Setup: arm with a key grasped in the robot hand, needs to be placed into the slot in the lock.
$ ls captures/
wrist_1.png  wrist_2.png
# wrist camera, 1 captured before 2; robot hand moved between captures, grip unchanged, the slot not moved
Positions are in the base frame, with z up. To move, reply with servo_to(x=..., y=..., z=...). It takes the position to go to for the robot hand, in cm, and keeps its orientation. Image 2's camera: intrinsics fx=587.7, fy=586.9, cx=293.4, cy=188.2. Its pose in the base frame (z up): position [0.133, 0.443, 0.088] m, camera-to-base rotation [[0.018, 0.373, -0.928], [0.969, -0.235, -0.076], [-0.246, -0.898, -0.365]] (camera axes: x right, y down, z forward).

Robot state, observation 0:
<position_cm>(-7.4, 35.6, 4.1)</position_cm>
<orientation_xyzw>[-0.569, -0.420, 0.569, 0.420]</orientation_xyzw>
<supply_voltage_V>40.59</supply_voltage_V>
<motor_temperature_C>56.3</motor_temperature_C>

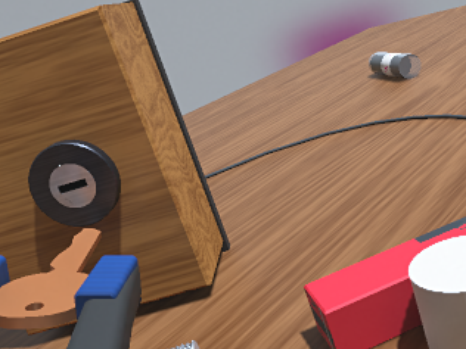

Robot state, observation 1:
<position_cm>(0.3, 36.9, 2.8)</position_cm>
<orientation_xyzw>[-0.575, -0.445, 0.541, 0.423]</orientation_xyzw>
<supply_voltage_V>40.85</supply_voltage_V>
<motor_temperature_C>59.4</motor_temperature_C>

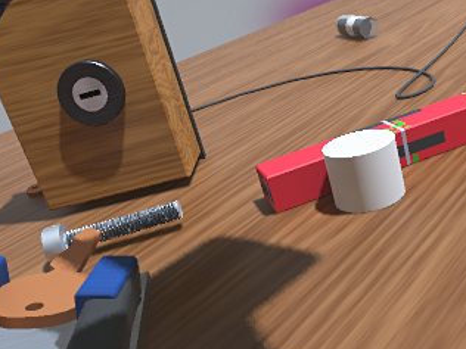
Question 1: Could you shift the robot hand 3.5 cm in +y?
servo_to(x=0.3, y=40.4, z=2.8)
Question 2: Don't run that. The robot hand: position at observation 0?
(-7.4, 35.6, 4.1)
